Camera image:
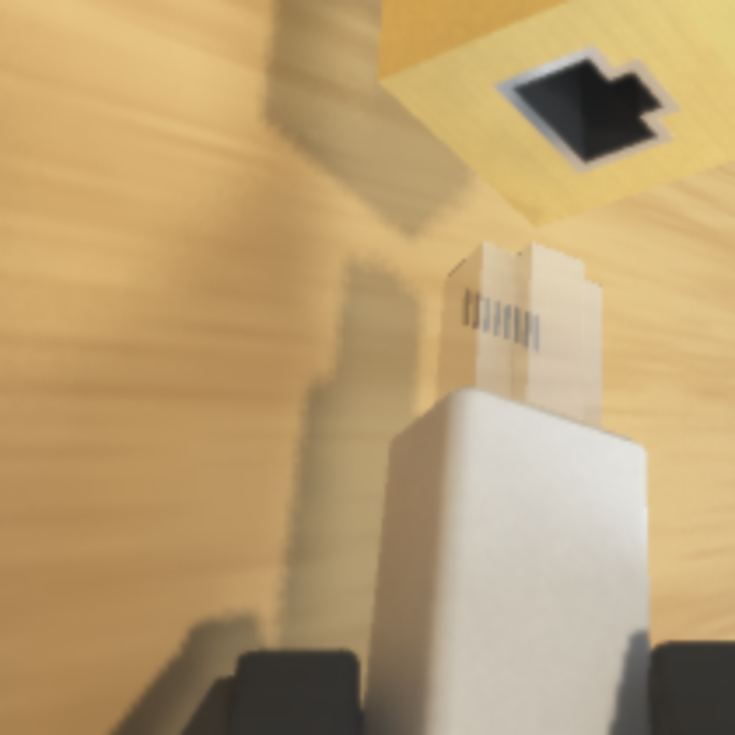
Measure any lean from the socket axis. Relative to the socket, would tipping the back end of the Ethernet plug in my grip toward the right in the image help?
Yes
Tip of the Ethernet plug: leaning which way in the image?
Right
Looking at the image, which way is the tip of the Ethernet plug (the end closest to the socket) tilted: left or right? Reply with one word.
right
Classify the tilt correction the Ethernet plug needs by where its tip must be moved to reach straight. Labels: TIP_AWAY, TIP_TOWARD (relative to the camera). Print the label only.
TIP_TOWARD
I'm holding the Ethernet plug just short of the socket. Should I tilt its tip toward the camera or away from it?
Toward the camera.
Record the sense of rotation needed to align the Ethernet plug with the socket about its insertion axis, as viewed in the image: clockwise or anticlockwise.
clockwise
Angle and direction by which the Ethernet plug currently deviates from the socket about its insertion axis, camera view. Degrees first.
27° counterclockwise
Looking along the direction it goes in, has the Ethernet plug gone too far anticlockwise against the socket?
Yes
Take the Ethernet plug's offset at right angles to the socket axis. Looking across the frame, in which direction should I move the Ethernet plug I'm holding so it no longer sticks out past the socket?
To the right.
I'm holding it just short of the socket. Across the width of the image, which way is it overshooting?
To the left.
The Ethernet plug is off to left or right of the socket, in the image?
Left
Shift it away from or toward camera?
Toward
